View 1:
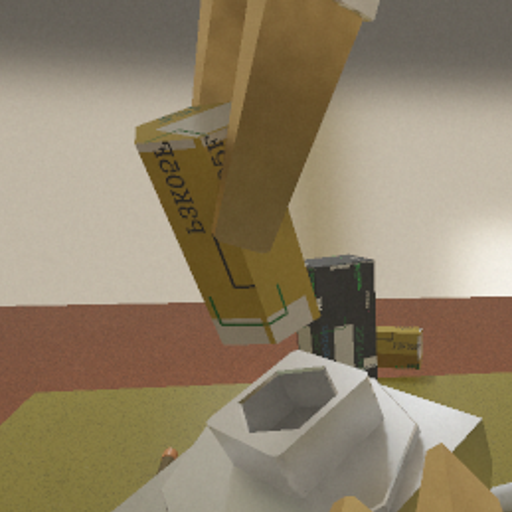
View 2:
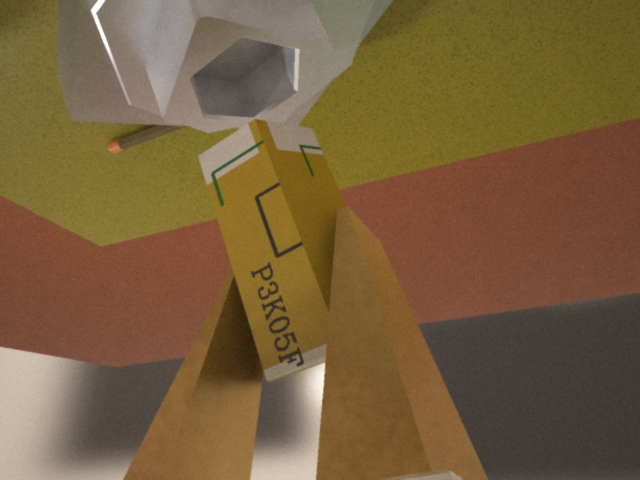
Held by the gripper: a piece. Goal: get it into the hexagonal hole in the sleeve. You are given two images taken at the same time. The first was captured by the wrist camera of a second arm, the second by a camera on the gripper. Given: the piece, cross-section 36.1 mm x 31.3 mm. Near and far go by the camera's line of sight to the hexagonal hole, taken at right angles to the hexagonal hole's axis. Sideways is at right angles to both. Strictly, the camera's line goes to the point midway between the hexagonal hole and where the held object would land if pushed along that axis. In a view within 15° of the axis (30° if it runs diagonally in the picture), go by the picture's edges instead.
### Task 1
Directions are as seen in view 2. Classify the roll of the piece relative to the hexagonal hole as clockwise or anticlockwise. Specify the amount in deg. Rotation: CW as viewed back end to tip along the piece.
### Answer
3° clockwise
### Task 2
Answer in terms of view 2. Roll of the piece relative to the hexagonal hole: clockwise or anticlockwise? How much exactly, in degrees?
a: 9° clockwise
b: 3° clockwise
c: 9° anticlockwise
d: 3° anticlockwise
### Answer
b
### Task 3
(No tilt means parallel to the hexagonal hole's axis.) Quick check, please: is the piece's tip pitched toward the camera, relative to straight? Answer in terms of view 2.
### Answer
No
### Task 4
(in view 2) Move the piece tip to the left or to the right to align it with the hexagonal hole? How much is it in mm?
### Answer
6 mm right
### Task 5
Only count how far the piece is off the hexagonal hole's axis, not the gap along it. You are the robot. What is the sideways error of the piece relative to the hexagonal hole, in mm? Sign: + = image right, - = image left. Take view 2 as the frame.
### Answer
-6 mm
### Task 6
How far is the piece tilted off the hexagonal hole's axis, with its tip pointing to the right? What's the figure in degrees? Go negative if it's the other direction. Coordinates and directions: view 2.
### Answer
+1
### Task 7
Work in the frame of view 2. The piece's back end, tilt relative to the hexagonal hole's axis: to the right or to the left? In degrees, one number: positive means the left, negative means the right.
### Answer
+1
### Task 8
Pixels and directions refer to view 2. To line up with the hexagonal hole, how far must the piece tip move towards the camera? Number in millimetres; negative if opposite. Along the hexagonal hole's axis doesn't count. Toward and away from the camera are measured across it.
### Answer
-4
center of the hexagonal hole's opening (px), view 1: (286, 398)
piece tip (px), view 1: (268, 317)
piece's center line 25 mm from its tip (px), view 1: (241, 242)
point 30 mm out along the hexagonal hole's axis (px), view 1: (249, 325)
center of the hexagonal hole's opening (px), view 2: (249, 85)
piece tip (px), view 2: (258, 161)
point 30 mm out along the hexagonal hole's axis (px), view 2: (282, 165)
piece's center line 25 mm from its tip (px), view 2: (286, 237)
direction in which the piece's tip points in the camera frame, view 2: [-0.35, -0.88, 0.33]
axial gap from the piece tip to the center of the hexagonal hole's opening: 28 mm
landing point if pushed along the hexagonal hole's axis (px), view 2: (227, 83)
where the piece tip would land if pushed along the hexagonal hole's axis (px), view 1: (301, 385)
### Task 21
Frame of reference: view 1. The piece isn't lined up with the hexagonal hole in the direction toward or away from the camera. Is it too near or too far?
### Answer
Too far
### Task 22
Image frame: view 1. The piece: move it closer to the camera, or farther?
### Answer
Closer
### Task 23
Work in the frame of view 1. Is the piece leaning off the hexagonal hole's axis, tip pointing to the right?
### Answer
no
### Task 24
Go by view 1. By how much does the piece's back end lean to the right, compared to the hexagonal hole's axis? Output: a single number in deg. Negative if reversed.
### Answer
+5
